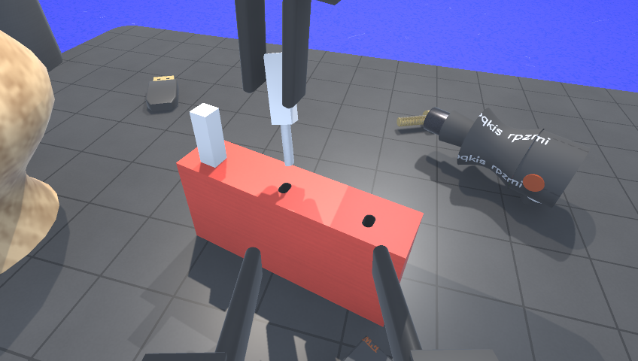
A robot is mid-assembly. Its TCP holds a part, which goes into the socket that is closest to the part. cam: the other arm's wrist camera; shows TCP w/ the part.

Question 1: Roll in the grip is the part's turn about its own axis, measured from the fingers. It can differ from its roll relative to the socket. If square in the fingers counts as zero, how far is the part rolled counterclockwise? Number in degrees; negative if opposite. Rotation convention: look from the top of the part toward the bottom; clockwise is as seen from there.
9
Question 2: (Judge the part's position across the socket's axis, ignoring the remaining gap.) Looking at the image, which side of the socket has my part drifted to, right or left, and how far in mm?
Right, 1.8 mm
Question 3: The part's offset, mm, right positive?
1.8 mm
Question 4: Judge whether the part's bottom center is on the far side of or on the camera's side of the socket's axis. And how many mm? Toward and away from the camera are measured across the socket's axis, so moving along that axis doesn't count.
Far side, 3.1 mm
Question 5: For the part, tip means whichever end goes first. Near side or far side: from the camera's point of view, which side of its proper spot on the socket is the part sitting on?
Far side
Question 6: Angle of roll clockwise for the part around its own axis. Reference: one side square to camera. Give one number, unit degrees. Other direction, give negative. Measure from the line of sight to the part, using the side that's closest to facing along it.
20
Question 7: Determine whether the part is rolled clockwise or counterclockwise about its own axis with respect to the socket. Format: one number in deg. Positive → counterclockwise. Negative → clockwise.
13
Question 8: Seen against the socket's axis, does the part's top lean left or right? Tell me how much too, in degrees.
Left, 5 degrees
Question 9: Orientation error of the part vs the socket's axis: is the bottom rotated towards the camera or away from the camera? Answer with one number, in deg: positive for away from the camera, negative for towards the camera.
-21
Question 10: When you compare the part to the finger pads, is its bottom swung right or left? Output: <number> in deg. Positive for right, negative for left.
20
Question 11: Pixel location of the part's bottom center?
(289, 164)
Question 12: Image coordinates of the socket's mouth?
(284, 187)
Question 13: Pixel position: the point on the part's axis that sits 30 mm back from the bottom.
(279, 72)
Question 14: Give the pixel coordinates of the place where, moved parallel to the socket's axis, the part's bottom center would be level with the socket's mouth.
(289, 181)
